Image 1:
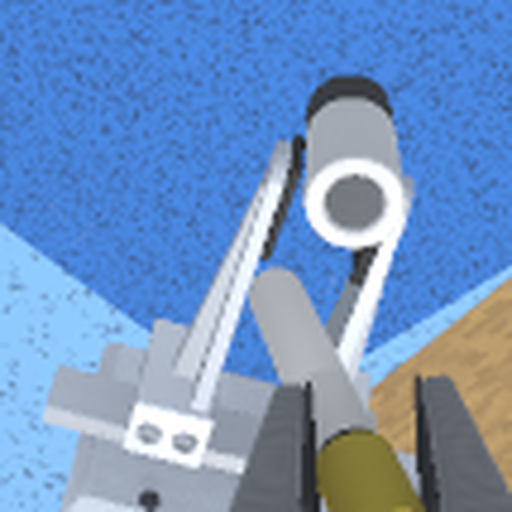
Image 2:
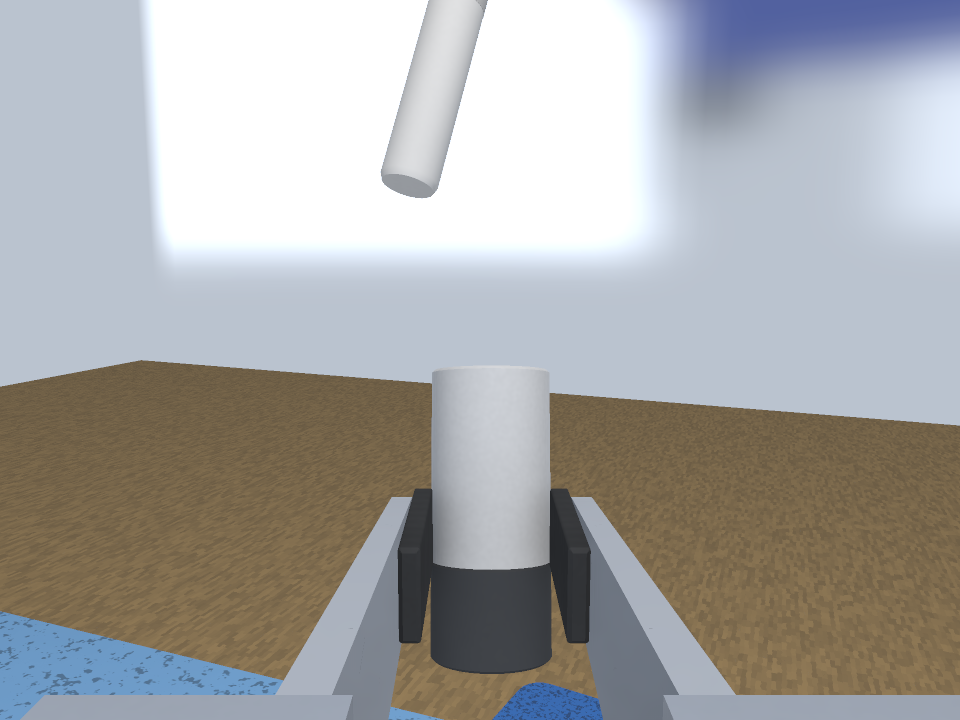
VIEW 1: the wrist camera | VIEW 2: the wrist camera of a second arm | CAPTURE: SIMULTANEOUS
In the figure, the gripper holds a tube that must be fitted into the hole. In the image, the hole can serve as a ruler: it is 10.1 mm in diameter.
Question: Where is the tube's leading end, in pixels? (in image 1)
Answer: (274, 290)

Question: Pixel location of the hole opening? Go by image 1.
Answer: (355, 204)

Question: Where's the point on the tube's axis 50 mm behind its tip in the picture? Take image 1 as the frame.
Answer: (369, 498)

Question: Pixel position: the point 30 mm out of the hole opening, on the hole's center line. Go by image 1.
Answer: (361, 295)

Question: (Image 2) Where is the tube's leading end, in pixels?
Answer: (407, 186)

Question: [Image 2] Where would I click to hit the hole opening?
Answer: (490, 370)

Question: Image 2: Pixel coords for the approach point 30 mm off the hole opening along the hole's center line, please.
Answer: (490, 169)

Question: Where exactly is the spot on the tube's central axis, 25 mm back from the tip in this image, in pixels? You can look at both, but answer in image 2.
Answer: (449, 30)

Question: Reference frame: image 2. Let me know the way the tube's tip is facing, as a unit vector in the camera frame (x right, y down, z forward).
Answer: [-0.23, 0.96, -0.18]

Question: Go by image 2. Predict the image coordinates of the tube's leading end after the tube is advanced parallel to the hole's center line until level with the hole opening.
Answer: (406, 367)

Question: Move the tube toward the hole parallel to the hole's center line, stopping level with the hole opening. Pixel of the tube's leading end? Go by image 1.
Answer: (278, 212)

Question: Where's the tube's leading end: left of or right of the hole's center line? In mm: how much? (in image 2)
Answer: left, 12.0 mm

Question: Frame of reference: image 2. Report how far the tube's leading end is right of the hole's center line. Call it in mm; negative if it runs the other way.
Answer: -12.0

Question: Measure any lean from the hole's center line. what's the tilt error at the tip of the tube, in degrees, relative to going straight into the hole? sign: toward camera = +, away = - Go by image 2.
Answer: +5°

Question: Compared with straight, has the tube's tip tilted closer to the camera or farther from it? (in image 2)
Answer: Closer to the camera.

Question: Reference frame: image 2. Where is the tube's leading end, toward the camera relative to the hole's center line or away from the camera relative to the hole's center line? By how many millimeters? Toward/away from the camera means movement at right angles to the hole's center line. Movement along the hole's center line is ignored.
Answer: toward, 4.8 mm

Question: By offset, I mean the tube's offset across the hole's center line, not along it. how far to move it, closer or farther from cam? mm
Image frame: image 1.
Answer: closer, 1.6 mm

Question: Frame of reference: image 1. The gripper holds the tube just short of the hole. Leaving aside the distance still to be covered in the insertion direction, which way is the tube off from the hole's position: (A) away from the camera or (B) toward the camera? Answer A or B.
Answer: A
